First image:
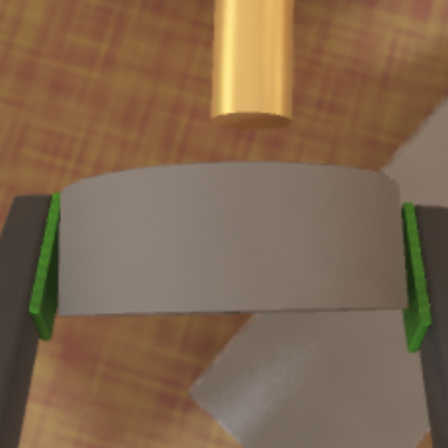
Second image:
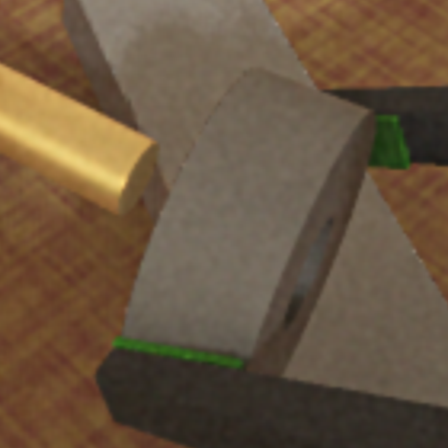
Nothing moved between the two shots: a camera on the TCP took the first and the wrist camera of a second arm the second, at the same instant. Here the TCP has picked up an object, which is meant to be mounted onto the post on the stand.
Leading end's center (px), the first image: (229, 194)
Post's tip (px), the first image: (251, 121)
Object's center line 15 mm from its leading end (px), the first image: (232, 289)
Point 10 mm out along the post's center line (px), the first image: (250, 181)
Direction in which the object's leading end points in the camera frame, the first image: [-0.02, -0.97, 0.23]
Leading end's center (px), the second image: (196, 225)
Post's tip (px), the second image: (138, 179)
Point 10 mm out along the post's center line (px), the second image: (193, 207)
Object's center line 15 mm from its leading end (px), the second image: (286, 265)
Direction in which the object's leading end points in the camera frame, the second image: [-0.86, -0.35, 0.36]
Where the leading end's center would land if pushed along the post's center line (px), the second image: (128, 190)
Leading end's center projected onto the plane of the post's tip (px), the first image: (231, 120)
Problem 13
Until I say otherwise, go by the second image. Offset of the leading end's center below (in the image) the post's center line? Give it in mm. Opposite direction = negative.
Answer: 2.3
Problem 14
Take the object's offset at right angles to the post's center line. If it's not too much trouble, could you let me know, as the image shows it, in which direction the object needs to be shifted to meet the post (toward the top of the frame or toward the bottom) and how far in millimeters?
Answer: Toward the top of the frame, 2.3 mm
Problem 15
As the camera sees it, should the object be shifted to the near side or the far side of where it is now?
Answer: the far side
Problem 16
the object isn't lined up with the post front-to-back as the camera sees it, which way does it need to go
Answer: back, away from the camera
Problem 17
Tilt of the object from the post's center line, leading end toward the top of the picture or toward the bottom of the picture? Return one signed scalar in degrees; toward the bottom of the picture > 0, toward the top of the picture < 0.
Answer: 3.7
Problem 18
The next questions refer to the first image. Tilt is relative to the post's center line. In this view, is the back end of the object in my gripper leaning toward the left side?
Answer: No
